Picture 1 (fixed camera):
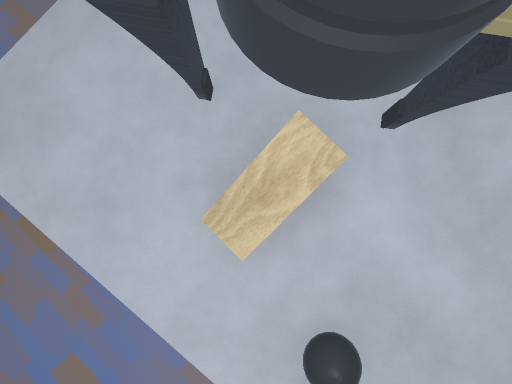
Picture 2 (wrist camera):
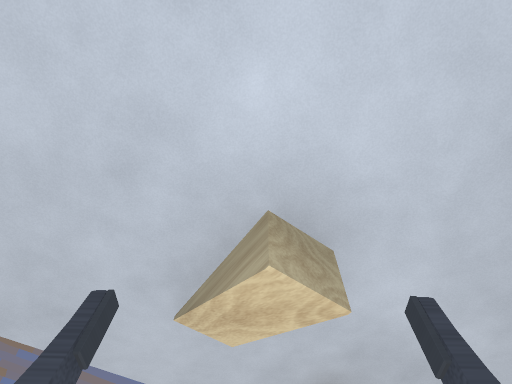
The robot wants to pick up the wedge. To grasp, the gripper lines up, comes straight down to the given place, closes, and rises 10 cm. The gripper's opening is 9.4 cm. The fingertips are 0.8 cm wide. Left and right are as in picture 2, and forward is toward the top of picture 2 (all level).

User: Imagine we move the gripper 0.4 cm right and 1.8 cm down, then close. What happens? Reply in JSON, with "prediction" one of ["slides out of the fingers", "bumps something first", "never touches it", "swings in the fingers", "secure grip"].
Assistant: {"prediction": "slides out of the fingers"}
